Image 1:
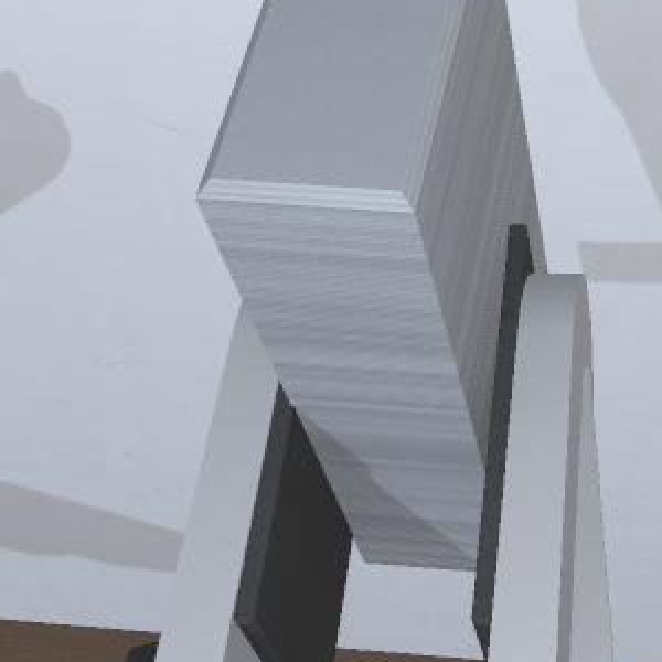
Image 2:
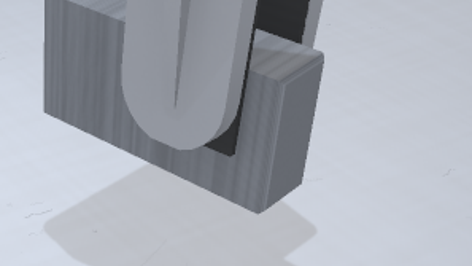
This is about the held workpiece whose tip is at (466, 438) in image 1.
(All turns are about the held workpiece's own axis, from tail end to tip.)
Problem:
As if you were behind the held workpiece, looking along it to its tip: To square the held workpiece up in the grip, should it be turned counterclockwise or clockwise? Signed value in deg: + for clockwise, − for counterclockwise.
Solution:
-5
